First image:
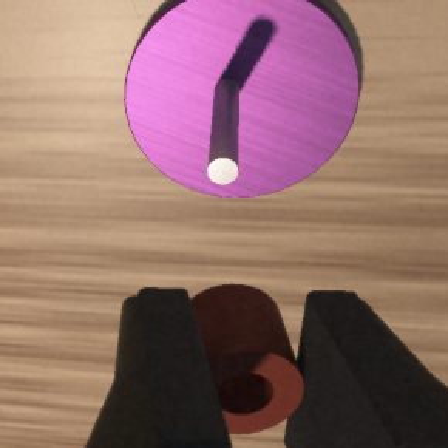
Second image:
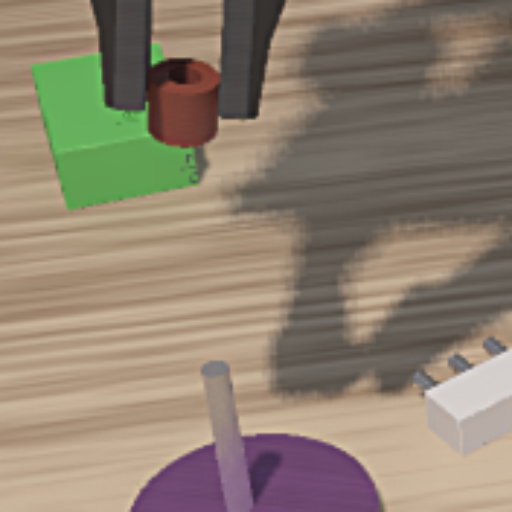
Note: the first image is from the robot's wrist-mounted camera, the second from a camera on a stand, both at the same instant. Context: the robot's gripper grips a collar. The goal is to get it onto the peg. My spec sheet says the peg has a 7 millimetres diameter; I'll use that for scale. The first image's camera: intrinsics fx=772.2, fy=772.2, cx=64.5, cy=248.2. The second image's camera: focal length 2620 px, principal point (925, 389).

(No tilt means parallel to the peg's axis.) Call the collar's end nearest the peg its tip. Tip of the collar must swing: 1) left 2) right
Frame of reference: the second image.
2
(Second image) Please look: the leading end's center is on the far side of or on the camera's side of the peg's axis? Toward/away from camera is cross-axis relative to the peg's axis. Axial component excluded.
far side
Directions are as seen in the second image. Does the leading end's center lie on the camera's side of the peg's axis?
no
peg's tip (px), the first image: (222, 171)
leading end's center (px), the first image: (227, 324)
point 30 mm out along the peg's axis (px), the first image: (219, 244)
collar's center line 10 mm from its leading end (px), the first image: (238, 368)
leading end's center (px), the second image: (182, 129)
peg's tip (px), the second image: (215, 368)
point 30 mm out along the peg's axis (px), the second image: (197, 274)
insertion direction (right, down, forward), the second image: [-0.03, 0.77, 0.63]
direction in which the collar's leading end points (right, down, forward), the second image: [-0.20, 0.79, 0.59]
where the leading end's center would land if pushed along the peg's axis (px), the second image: (220, 344)
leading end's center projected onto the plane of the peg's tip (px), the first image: (233, 134)
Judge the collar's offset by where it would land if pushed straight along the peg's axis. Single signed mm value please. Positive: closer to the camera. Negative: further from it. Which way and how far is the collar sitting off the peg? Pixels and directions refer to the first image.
10
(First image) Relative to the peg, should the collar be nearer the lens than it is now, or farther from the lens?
Farther
